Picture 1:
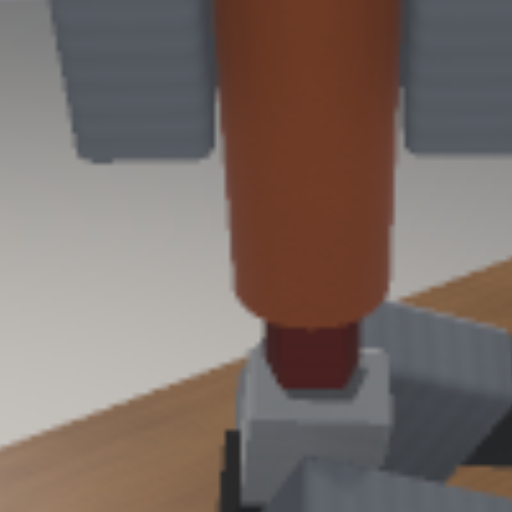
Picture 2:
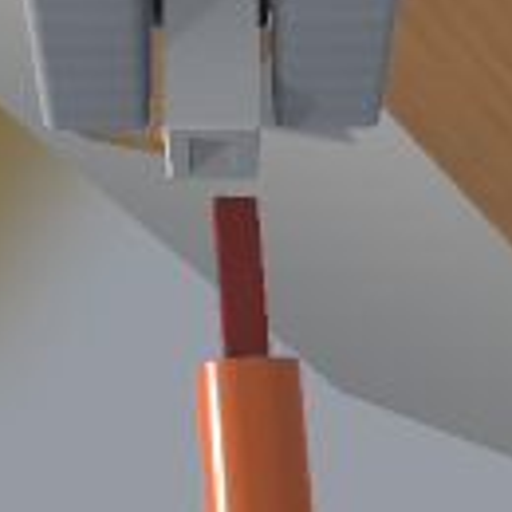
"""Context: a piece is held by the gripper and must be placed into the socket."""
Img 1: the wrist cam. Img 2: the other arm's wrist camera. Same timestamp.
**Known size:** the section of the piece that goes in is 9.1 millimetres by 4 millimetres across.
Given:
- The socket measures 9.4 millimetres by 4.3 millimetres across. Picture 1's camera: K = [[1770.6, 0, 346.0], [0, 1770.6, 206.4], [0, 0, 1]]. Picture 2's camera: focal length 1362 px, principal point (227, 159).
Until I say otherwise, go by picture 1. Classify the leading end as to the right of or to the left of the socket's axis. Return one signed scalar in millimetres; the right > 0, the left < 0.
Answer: -0.8
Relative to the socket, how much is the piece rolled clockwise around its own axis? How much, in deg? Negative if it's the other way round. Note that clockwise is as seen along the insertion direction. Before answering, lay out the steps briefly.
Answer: Across its leading end, its midline runs from (266, 373) to (360, 371)
Matched to the socket, that would run from (266, 373) to (360, 371)
So it's rolled about 0°
=> 0
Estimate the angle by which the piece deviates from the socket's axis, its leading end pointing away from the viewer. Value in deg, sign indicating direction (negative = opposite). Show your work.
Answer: Leading end at (313, 372)
30 mm back along its center line: (310, 174)
If it were straight, that would be at (347, 157)
The difference has a component of 21.2 px toward the viewer
At about 9.07 px/mm, that's 21.2 / 9.07 = 2.3 mm
Its rear end leans asin(2.3 / 30) = 4° that way, so its leading end points away from the viewer
=> 4
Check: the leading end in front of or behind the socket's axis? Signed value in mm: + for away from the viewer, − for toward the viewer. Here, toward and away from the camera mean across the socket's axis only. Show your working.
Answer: Picture 1: leading end at (313, 372), socket at (320, 382)
Picture 2: leading end at (234, 205), socket at (212, 155)
Let g be the gap along the axis, d the offset away from picture 1's camera, and s the offset to the right in picture 1
s ≈ -0.8 mm
In picture 1 it looks 0.8 mm out along the axis: 0.58 g + 0.81 d = 0.8
In picture 2 it looks 4.5 mm out along the axis: 0.94 g - 0.05 d - 0.34 s = 4.5
Solving: g = 4.4 mm, d = -2.2 mm
=> -2.2
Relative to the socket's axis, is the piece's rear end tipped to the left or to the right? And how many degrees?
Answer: 5 degrees left
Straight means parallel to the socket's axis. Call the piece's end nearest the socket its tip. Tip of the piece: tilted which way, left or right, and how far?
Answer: 5° to the right
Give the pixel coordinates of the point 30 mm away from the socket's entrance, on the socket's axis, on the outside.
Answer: (354, 175)
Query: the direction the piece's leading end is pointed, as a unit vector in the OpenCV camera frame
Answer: [-0.01, 0.61, 0.80]
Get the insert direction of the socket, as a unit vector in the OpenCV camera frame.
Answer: [-0.11, 0.65, 0.75]
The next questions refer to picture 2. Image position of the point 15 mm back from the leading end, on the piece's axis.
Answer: (247, 370)
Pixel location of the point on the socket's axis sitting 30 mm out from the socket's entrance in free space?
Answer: (214, 490)
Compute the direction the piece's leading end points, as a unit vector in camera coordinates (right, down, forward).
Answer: [-0.07, -0.97, 0.24]
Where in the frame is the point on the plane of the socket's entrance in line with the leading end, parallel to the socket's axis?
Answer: (233, 159)
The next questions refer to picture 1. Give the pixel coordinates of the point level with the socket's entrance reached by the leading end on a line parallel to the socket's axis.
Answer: (309, 399)
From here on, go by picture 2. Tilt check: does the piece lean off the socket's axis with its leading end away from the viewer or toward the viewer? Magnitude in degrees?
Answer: 6 degrees toward
